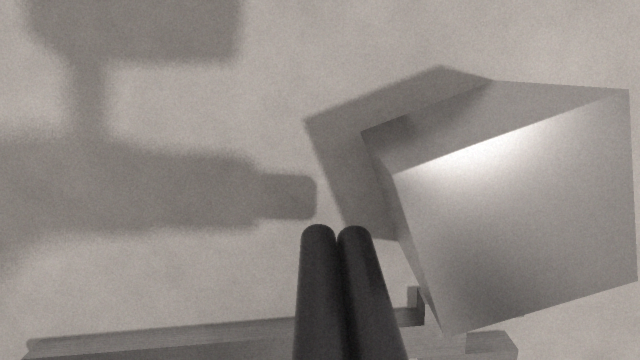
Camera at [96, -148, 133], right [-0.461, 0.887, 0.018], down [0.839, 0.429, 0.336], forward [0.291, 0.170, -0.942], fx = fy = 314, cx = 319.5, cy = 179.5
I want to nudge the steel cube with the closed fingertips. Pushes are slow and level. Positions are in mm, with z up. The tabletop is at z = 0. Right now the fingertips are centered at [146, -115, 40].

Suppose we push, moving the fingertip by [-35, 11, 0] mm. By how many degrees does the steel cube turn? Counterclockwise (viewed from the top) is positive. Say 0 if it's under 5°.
-26
